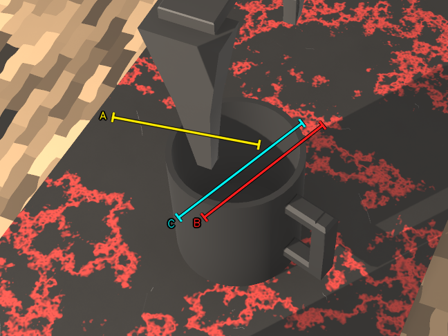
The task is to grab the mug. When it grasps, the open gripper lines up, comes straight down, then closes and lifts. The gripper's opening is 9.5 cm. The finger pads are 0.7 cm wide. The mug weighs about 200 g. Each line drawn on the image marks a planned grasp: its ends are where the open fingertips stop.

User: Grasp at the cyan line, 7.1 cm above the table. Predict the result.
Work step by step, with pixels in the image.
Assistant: Open fingertips: (178, 217) and (302, 123)
Way in: clear.
The fingers overlap it by 1.2 cm from their tips.
Width at the pads: 7.7 cm
Once gripped, the pads press on it about 10° from head-on.
Weight: about 200 g
Center of mass: (245, 205), 0.1 cm horizontally from the middle of where it's gripped
The pads can hold that.
Answer: It's held firmly, and lifts cleanly.
